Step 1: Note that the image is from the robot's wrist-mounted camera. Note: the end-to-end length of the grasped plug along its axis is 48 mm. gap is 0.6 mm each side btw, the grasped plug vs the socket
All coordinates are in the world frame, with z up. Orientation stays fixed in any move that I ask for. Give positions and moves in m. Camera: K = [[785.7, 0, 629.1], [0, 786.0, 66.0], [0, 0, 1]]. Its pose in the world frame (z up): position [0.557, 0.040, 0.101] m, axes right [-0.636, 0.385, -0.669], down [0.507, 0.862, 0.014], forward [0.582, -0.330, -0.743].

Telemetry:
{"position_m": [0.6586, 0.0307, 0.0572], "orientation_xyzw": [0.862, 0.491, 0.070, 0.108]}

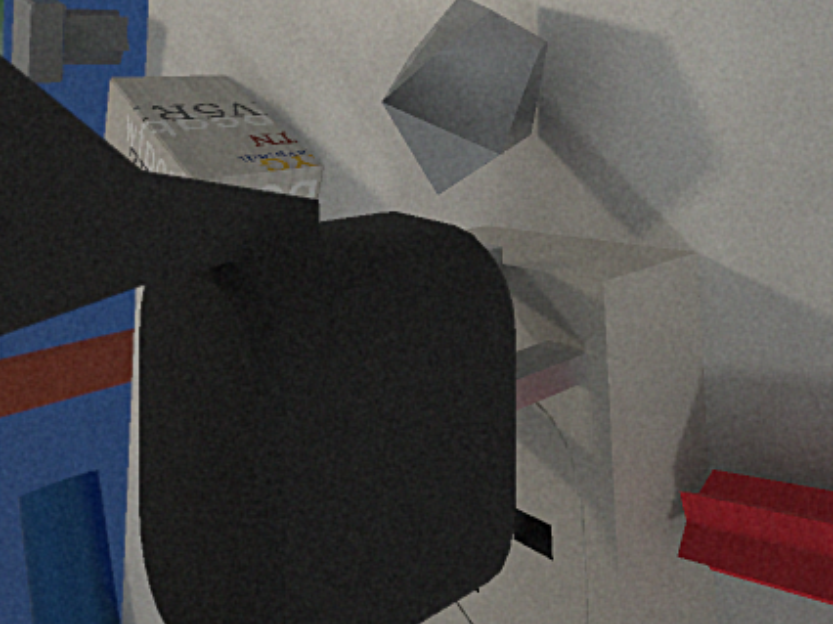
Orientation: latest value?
[0.862, 0.491, 0.070, 0.108]
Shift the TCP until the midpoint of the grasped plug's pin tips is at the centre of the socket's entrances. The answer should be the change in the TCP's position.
[0.0230, 0.0209, -0.0004]
